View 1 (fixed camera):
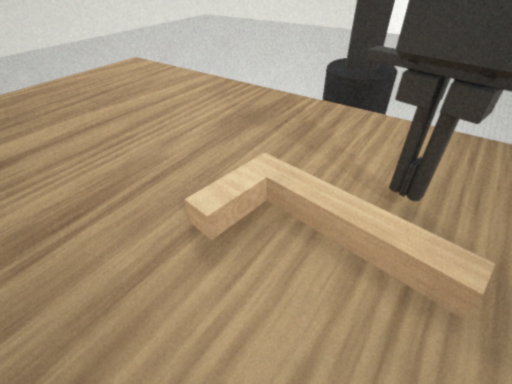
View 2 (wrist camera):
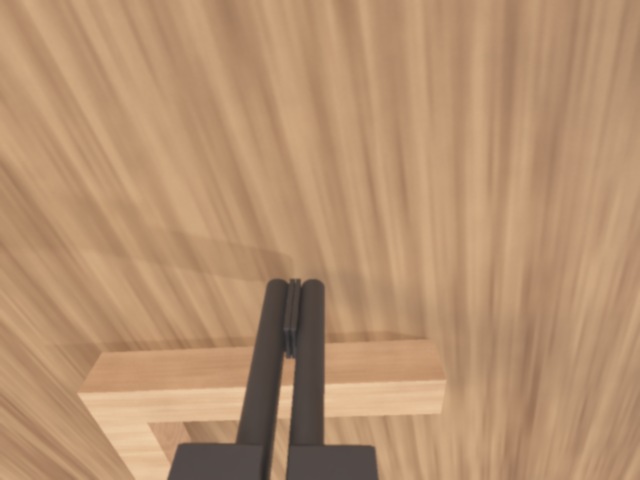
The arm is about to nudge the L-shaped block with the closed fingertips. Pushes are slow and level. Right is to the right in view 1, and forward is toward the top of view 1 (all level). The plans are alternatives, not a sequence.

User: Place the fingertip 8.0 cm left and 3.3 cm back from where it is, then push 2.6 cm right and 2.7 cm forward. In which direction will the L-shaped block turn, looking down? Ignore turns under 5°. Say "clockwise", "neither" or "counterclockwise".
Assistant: neither

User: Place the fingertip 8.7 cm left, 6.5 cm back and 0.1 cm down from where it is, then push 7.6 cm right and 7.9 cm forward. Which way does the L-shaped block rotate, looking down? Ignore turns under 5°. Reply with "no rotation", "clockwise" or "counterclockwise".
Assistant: counterclockwise

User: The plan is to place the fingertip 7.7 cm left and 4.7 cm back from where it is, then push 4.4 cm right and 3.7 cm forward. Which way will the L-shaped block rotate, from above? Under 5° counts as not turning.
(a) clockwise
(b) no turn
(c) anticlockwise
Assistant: c

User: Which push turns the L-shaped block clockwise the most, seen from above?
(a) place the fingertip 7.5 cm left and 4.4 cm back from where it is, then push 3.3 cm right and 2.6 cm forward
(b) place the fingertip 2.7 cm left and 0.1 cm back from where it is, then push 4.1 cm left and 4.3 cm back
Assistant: (b)

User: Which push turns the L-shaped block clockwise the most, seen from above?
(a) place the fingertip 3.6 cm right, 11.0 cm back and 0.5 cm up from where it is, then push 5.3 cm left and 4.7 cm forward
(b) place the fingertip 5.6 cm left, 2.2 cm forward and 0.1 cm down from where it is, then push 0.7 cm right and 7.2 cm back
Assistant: (b)

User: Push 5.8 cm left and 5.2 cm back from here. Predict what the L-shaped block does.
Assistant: It slides, and turns clockwise by about 30° (seen from above).

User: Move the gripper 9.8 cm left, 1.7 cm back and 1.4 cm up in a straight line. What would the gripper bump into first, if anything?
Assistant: The L-shaped block

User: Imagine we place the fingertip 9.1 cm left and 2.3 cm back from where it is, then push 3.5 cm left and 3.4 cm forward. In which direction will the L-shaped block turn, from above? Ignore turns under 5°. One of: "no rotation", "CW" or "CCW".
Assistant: CW

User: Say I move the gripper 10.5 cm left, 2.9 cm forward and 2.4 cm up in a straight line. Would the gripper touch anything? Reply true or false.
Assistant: false

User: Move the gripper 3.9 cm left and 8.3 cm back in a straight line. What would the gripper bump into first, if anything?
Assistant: The L-shaped block

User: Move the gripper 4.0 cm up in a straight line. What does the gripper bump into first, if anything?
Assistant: Nothing
